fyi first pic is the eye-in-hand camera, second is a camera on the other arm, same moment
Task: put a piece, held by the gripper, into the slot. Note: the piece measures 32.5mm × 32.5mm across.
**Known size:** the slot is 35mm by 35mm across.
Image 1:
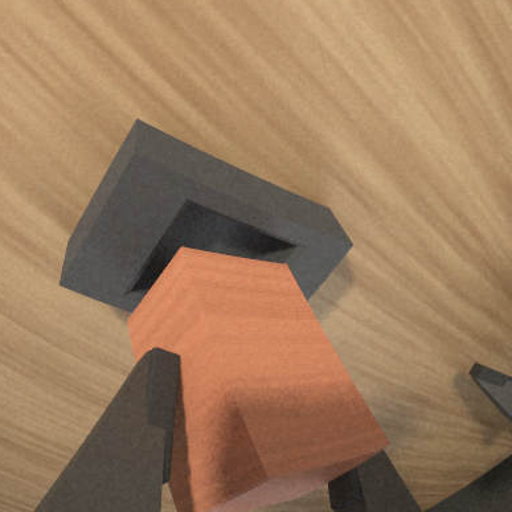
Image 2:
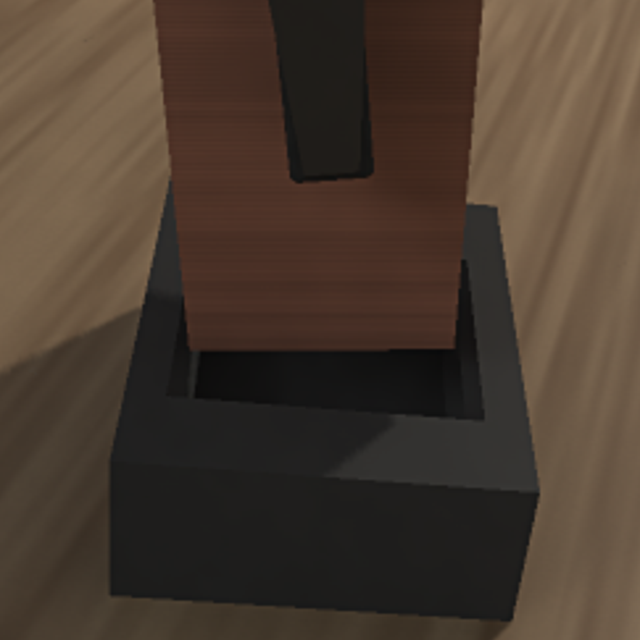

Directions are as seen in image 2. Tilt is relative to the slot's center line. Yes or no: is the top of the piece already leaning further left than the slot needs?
yes
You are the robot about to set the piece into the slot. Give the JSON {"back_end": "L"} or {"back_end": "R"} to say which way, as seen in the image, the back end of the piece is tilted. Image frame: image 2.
{"back_end": "L"}
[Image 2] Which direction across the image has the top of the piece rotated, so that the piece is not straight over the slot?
Left
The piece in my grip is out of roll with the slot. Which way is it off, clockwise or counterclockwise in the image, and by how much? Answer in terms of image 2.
Counterclockwise, by 2°.
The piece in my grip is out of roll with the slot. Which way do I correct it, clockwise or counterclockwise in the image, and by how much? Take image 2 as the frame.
Clockwise, by 2°.
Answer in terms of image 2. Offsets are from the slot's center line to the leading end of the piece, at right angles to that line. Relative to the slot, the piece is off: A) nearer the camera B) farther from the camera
B
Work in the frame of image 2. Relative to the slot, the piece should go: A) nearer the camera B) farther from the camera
A
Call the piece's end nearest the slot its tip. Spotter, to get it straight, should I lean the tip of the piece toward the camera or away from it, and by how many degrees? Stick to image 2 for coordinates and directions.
Toward the camera, 12°
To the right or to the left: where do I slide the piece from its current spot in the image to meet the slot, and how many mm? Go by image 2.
To the right, 2 mm
